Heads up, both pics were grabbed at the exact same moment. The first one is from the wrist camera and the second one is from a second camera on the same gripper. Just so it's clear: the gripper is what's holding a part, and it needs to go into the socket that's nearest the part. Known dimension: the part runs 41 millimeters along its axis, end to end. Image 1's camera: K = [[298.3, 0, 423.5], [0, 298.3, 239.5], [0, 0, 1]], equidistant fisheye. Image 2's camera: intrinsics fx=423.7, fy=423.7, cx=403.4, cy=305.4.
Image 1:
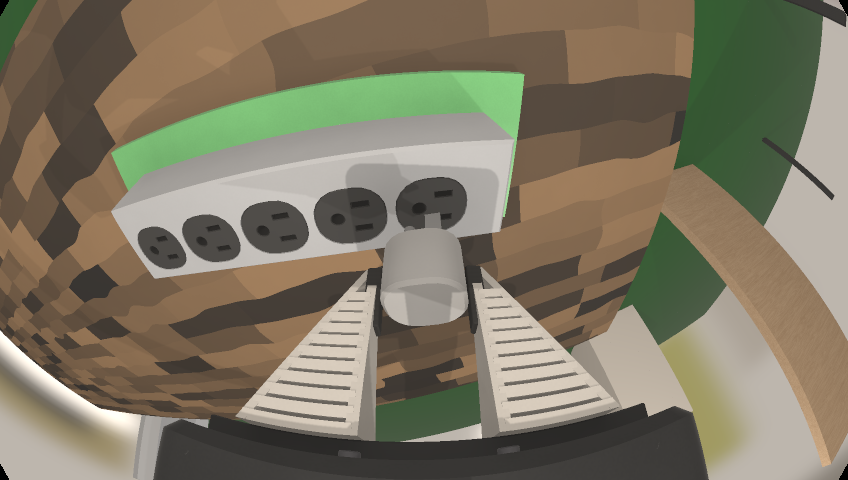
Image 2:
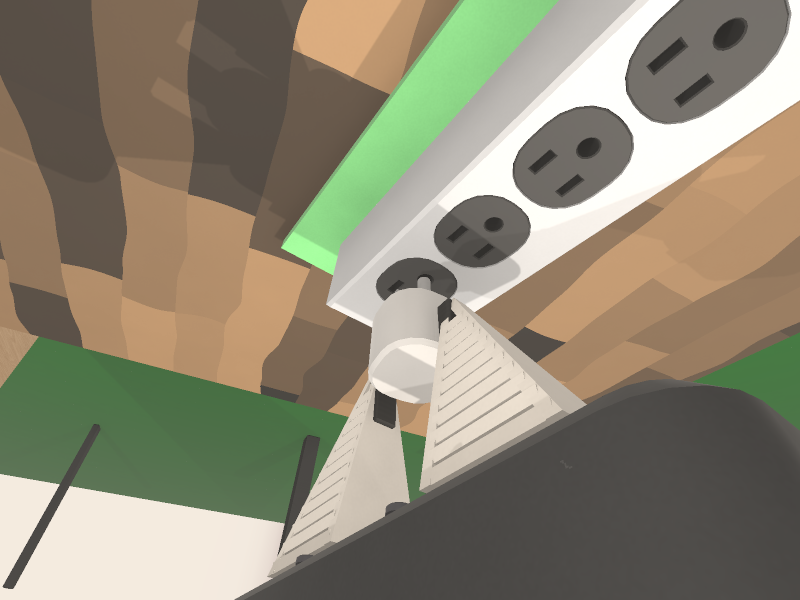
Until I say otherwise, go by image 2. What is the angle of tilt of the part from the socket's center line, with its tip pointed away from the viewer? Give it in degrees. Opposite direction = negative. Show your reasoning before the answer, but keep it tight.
Tip at [416, 291]
30 mm back along its center line: [417, 350]
If it were straight, that would be at [411, 359]
The difference has a component of 7.8 px toward the viewer
At about 1.64 px/mm, that's 7.8 / 1.64 = 4.8 mm
Its tail end leans asin(4.8 / 30) = 9° that way, so its tip points away from the viewer
Answer: 9

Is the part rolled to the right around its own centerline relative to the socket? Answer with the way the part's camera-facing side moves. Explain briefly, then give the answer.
Across its tip, its midline runs from [399, 284] to [432, 298]
Matched to the socket, that would run from [401, 282] to [430, 300]
So it's rolled about 9° to the left
Answer: No

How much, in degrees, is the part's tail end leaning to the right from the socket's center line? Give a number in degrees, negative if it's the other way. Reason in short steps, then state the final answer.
Tip at [416, 291]
30 mm back along its center line: [417, 350]
If it were straight, that would be at [411, 359]
The difference has a component of 5.0 px to the right
At about 3.03 px/mm, that's 5.0 / 3.03 = 1.7 mm
Its tail end leans asin(1.7 / 30) = 3° that way, so its tip points to the left
Answer: 3

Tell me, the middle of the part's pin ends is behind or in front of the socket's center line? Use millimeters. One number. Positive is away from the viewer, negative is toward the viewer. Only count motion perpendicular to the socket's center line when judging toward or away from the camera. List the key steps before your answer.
Image 2: tip at [416, 291], socket at [416, 287]
Image 1: tip at [423, 227], socket at [432, 207]
Let g be the gap along the axis, d the offset away from image 2's camera, and s the offset to the right in image 2
s ≈ 0.1 mm
In image 2 it looks 1.6 mm out along the axis: 0.75 g + 0.67 d = 1.6
In image 1 it looks -6.6 mm across the axis (right is positive): 0.94 d - 0.34 s = -6.6
Solving: g = 8.4 mm, d = -7.0 mm
Answer: -7.0
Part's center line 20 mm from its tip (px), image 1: [423, 262]
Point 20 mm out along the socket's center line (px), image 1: [442, 235]
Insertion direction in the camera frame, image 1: [-0.18, -0.65, 0.74]
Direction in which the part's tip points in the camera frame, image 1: [-0.02, -0.70, 0.72]
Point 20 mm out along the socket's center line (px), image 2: [413, 327]
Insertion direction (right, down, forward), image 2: [0.07, -0.77, 0.63]
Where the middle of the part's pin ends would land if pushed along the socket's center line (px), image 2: [417, 275]
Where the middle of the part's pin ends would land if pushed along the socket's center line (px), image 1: [419, 215]
